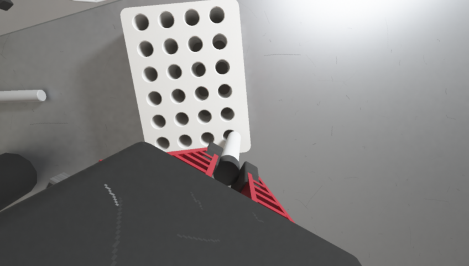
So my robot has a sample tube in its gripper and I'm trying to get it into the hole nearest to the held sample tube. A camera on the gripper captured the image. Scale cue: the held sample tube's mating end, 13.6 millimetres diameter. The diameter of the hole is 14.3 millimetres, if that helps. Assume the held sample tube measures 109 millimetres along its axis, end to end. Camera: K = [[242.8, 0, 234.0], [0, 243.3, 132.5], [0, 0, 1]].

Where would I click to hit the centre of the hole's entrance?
[229, 136]
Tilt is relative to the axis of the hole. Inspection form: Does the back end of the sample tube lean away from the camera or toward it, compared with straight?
The back end leans 4° toward the camera.
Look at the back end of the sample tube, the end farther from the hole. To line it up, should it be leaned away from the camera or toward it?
Away
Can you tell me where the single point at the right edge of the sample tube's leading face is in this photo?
[240, 136]
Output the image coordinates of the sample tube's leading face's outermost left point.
[228, 138]
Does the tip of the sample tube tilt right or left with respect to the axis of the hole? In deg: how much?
Right, 5°
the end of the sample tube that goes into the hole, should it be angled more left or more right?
left
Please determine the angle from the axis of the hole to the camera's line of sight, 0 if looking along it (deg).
15°
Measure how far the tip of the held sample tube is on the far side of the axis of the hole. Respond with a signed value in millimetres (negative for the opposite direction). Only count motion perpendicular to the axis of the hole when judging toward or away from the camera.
+1
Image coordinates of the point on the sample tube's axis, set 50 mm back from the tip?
[231, 149]
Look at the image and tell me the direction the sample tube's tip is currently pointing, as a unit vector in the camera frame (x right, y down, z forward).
[0.05, -0.18, 0.98]
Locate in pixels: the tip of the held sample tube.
[234, 137]
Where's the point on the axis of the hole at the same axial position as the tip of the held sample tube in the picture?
[229, 137]
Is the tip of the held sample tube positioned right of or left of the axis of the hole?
Right
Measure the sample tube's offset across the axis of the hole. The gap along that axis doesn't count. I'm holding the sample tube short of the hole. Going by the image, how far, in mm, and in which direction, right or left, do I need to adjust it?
5 mm, left
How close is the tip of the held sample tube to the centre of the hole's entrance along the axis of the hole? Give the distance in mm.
Can't tell exactly when looking along the axis: roughly 0 to 7 mm. A look from the side would help.
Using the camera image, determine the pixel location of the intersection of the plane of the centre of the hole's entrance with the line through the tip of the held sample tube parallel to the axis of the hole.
[234, 136]
